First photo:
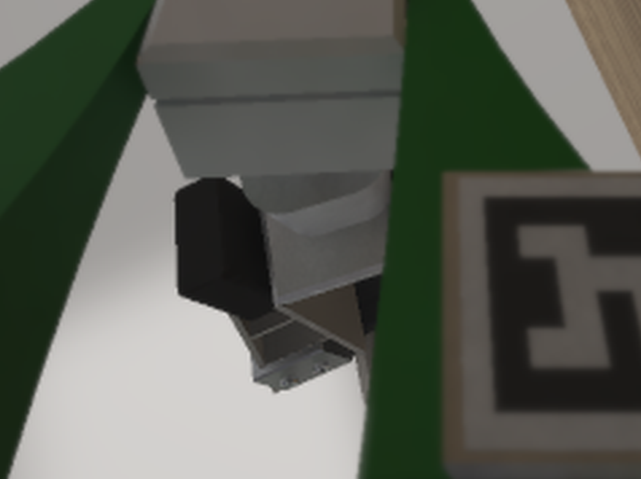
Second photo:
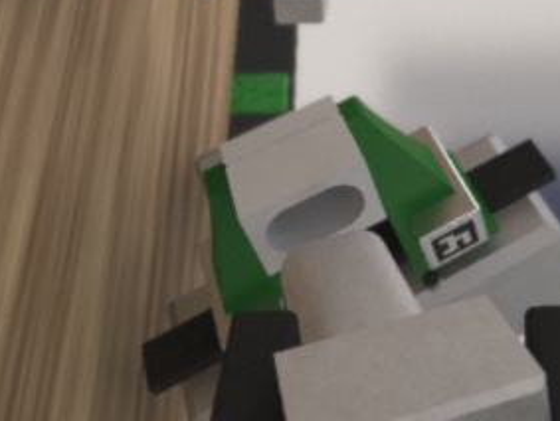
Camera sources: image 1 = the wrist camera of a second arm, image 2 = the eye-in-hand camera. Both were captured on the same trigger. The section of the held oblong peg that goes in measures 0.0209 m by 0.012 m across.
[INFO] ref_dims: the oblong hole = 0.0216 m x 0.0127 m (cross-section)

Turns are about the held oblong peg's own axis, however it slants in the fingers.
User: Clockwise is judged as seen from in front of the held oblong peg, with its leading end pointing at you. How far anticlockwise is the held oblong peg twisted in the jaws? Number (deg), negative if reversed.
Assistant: -5
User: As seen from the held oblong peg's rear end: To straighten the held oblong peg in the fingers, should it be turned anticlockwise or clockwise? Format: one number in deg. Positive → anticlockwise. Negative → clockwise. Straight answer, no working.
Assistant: -5
